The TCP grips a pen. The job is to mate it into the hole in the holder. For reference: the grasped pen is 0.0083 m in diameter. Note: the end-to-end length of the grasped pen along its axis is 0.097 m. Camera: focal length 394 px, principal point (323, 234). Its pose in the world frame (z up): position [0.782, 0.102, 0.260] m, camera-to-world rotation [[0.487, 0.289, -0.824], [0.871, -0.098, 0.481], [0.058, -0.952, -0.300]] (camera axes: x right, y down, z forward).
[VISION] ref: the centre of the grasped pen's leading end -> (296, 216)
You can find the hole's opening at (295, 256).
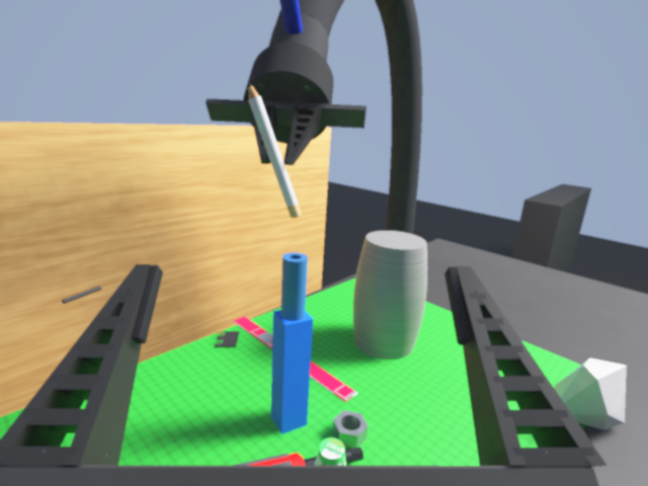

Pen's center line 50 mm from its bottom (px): (273, 151)
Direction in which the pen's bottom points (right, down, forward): [0.31, 0.91, 0.28]
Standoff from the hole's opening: 31.4 mm
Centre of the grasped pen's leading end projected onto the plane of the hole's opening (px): (294, 256)
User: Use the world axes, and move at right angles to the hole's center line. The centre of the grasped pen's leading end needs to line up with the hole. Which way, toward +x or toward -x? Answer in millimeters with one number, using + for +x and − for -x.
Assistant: 0.8
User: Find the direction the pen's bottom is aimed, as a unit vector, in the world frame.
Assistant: [0.18, 0.31, -0.93]
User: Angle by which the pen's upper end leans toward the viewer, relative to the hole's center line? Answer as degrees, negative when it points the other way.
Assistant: -1.7
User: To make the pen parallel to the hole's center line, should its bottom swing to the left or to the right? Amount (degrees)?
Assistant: Left, 21.1°
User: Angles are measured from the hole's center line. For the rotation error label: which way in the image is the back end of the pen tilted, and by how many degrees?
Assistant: Left, 21.1°
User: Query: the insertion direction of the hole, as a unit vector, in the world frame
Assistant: [0.00, 0.00, -1.00]
